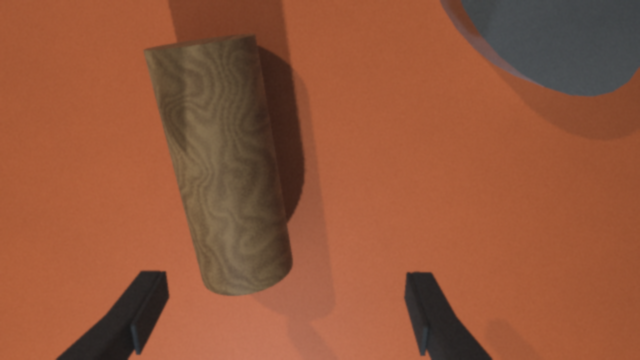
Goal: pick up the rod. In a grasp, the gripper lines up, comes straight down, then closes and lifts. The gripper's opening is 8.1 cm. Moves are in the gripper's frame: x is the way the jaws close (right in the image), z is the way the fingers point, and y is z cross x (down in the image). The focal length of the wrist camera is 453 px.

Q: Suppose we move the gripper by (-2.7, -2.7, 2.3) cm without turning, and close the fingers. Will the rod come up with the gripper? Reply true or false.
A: false

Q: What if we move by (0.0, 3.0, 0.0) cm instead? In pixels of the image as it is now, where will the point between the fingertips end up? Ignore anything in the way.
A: (288, 353)

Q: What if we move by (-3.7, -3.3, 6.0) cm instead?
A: (209, 140)

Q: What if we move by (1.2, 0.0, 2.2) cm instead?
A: (321, 251)

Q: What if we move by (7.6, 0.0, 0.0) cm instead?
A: (509, 285)
